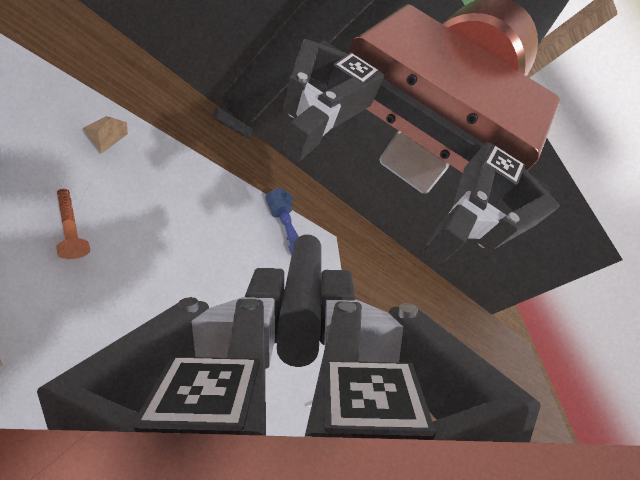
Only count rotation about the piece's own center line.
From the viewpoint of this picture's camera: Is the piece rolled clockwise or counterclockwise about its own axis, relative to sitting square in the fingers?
Clockwise
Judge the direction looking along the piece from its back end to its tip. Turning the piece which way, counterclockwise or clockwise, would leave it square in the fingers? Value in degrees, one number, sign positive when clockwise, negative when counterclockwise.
-3
